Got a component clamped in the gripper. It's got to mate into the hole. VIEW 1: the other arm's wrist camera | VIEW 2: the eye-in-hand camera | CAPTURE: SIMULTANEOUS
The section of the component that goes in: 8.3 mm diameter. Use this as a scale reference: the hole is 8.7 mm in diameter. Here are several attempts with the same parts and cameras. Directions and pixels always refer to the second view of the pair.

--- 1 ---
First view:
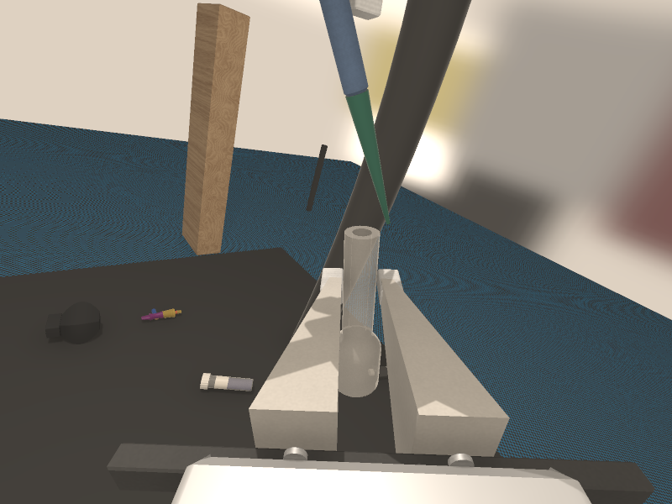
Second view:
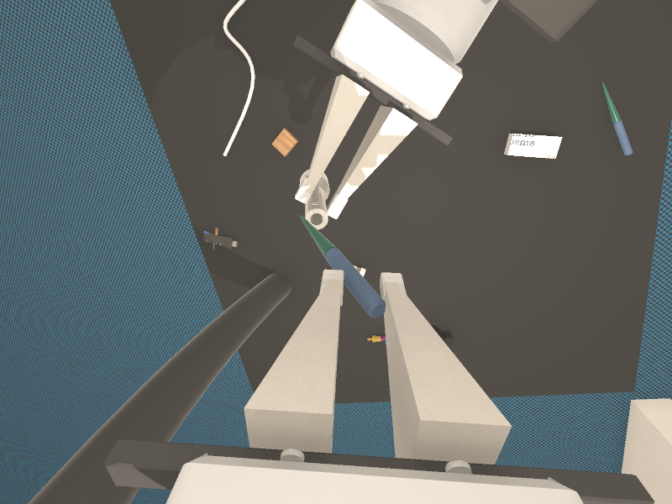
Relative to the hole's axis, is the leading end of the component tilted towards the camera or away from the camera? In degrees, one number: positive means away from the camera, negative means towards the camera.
-1.6
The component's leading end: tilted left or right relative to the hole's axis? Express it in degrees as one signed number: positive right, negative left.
-18.7
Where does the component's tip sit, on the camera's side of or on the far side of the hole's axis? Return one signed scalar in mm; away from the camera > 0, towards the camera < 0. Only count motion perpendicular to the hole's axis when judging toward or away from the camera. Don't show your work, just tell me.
-4.0
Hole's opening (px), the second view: [316, 219]
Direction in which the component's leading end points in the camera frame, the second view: [-0.40, -0.47, 0.79]

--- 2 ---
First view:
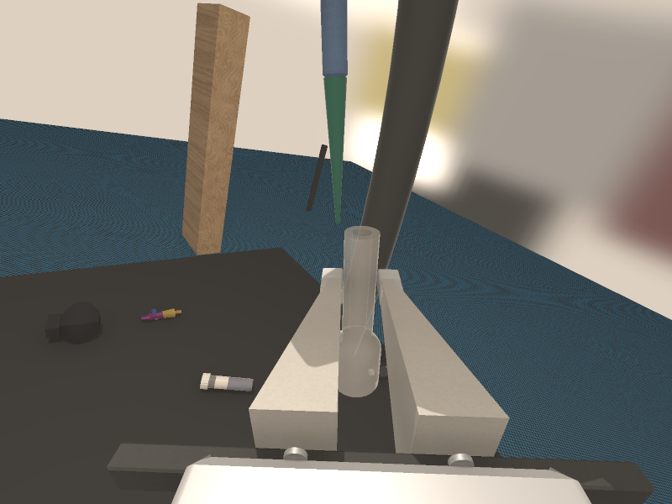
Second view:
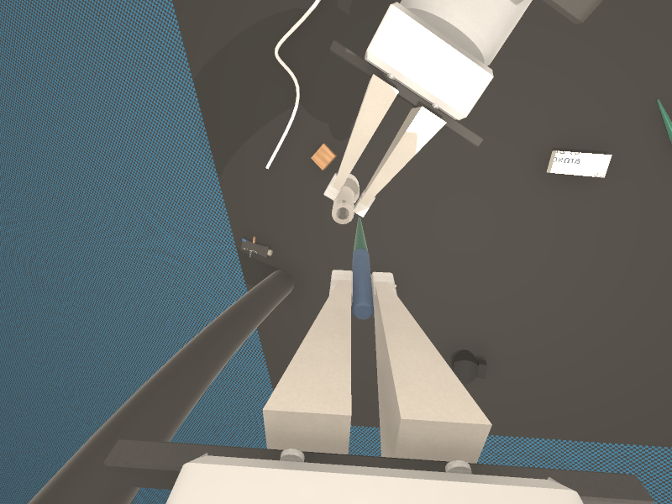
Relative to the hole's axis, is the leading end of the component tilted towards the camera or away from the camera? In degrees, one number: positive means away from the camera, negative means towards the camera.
-3.9
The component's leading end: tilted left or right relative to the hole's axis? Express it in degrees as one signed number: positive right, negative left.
+0.2
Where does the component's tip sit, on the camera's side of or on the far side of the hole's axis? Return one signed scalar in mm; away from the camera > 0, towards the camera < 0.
+1.3
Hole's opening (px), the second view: [342, 213]
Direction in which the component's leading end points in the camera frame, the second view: [0.05, -0.46, 0.89]
